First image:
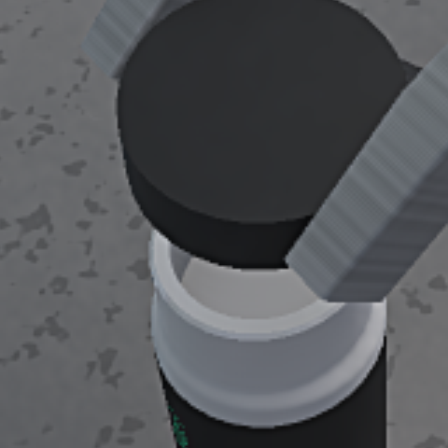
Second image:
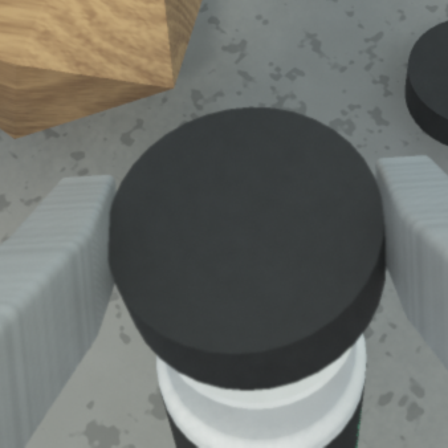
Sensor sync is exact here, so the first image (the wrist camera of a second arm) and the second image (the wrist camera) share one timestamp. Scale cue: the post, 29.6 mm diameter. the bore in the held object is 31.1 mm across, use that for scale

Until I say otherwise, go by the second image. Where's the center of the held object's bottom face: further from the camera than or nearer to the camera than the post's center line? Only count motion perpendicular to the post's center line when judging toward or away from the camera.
Nearer
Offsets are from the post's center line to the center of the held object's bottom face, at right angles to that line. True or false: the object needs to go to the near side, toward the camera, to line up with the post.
False
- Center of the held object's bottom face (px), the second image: [254, 263]
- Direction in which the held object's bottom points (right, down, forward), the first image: [-0.07, 0.63, 0.77]
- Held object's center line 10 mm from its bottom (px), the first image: [264, 102]
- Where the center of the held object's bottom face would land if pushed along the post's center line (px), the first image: [274, 229]
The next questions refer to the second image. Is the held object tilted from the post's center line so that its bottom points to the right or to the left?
Right
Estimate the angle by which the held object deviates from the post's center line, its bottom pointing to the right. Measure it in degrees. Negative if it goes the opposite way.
+5
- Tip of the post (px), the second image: [257, 306]
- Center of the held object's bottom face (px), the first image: [266, 148]
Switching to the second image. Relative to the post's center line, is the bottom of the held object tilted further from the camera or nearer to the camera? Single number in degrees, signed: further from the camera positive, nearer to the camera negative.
-1
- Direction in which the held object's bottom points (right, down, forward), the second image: [0.12, 0.63, 0.77]
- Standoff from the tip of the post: 18 mm
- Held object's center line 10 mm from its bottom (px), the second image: [244, 225]
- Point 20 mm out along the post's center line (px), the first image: [251, 147]
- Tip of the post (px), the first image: [261, 239]
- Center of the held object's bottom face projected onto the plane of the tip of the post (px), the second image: [258, 321]
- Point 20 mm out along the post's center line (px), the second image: [252, 240]
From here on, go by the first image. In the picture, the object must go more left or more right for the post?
More left
